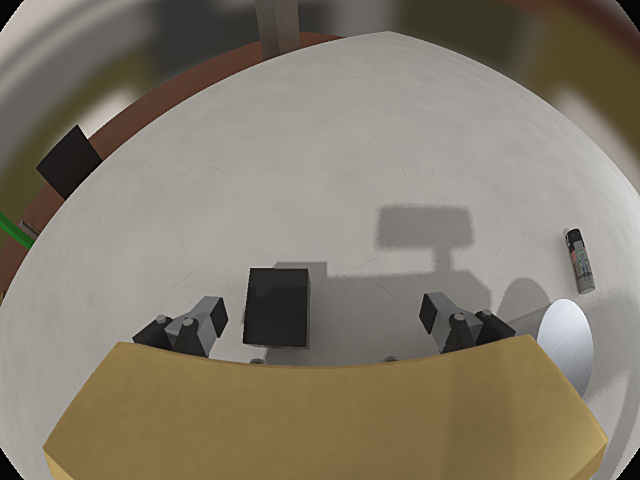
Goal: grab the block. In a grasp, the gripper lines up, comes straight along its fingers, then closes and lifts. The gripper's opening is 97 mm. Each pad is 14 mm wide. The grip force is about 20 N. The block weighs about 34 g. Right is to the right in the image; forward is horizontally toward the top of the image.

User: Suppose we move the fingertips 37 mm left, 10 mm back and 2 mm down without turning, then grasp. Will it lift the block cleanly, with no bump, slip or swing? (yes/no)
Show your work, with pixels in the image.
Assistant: Open fingertips: [167, 320] and [348, 330]
Their height above the table: 37 mm
Way in: clear.
Between the pads: nothing. They close 11 mm short of it.
Answer: no
